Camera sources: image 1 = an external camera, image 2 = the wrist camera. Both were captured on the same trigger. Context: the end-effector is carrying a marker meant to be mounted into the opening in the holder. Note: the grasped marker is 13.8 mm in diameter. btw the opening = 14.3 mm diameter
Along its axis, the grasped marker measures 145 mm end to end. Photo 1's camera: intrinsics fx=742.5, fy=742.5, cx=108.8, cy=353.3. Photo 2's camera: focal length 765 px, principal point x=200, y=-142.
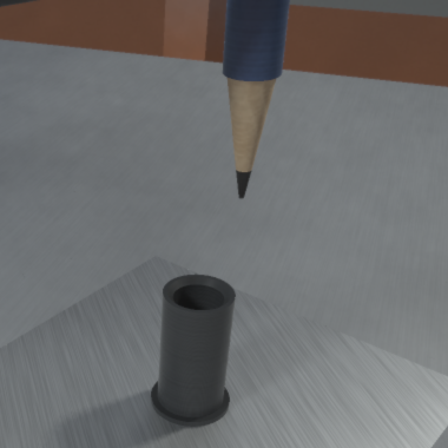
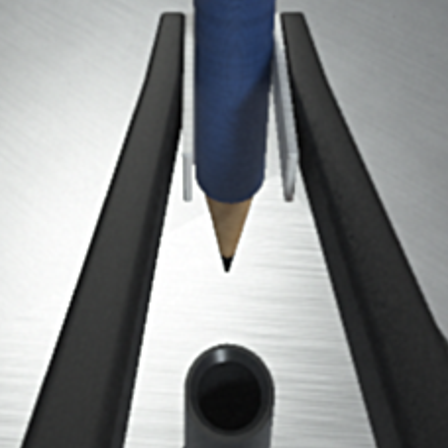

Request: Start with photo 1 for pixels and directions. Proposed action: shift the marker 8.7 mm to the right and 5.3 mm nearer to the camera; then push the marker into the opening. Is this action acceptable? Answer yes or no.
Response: No. That move goes the wrong way. Move the marker 8.7 mm to the left and 5.3 mm nearer to the camera. Then push it straight in.
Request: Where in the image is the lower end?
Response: x=241, y=197
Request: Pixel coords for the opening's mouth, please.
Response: x=199, y=292
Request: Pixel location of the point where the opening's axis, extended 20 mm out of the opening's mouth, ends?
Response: x=204, y=227
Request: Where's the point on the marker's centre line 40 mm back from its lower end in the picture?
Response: x=255, y=34
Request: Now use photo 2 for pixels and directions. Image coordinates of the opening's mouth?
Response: x=229, y=390
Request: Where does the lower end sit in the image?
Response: x=226, y=270
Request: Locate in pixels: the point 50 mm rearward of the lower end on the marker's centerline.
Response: x=231, y=105
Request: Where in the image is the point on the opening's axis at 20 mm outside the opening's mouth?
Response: x=231, y=337
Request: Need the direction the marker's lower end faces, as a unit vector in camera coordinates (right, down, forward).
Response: [0.00, 0.87, 0.50]
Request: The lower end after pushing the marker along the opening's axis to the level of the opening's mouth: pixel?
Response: x=224, y=342
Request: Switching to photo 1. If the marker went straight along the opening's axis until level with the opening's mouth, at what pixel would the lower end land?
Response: x=231, y=285
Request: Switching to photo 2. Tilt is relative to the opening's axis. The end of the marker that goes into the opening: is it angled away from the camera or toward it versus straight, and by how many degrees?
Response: Away from the camera, 1.6°
